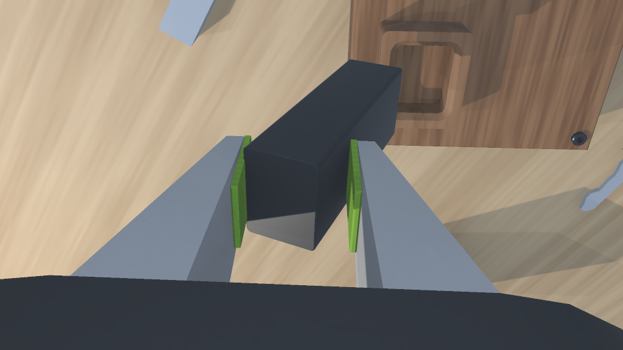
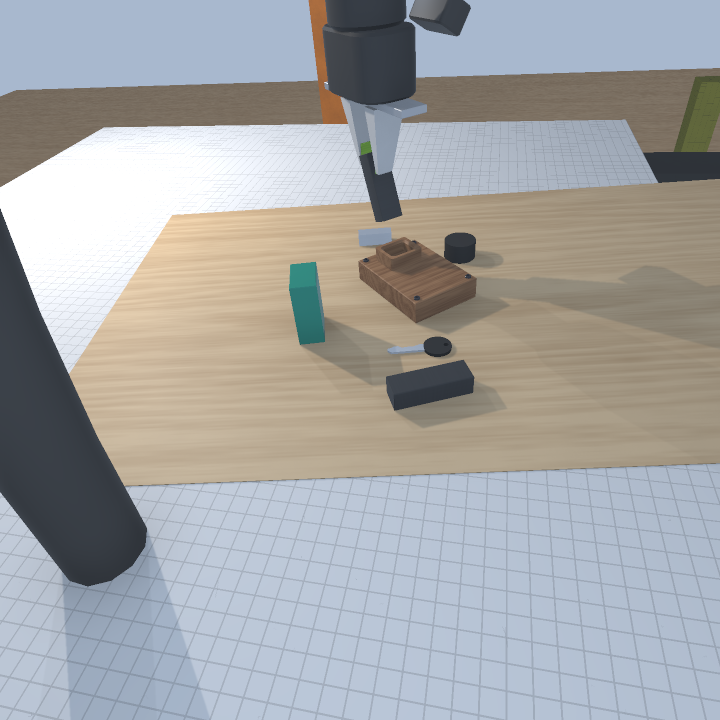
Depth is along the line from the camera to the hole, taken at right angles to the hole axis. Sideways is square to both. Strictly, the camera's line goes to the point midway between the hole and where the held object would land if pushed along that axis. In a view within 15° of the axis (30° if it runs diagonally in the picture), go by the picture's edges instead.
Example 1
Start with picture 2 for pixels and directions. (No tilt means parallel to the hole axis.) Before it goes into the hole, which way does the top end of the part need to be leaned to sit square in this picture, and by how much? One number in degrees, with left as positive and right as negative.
-12°
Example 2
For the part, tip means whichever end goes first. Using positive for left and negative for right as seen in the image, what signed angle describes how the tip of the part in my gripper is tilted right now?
-12°
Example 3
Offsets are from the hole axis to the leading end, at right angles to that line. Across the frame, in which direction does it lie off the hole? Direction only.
left
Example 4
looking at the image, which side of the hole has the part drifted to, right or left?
left
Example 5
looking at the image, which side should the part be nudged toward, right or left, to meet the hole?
right
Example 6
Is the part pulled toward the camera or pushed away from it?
pushed
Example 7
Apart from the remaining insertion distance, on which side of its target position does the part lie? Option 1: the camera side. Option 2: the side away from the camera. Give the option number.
2
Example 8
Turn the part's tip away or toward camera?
away
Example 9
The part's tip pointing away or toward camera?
toward
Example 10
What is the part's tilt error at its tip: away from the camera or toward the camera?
The tip is off by 19° toward the camera.
